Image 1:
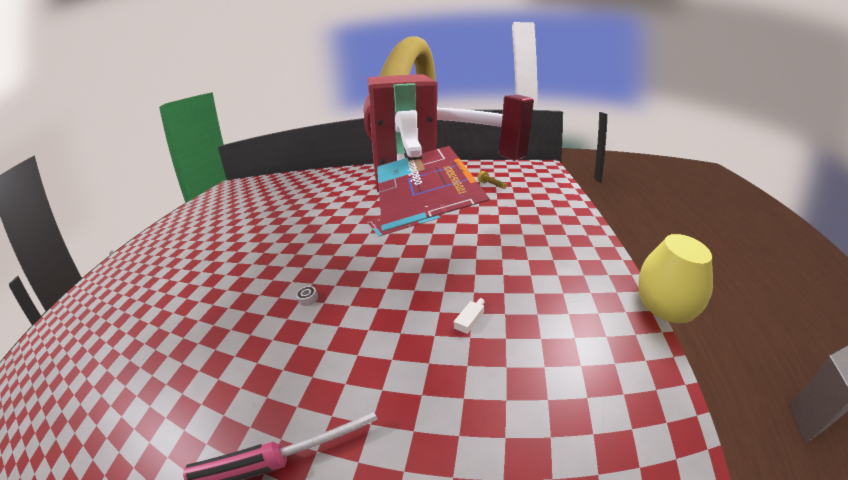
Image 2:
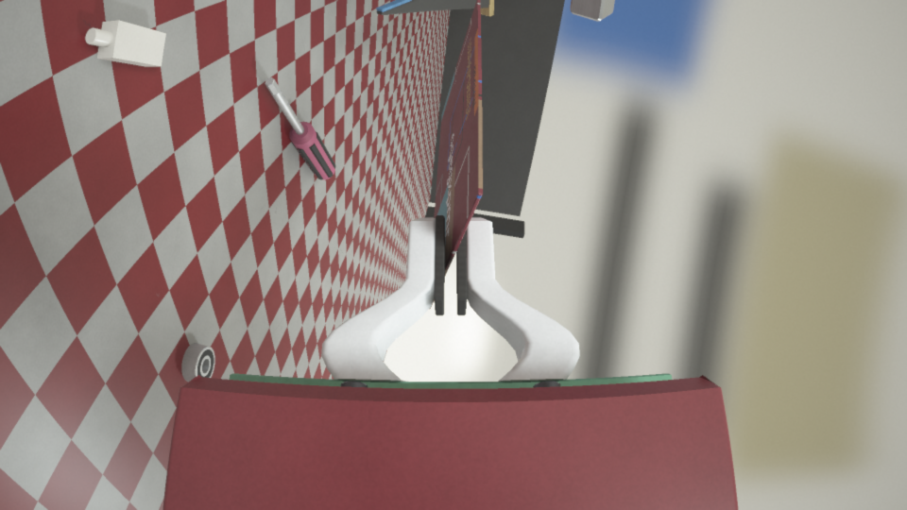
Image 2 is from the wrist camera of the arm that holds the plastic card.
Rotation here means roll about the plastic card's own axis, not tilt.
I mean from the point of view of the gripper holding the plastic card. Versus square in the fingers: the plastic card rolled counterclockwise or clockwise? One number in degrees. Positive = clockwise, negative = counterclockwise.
13
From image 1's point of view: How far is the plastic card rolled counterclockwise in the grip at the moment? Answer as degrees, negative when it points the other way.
13
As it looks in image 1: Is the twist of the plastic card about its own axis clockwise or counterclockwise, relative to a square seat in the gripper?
Counterclockwise
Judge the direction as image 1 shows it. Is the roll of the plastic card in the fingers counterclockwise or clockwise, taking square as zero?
Counterclockwise
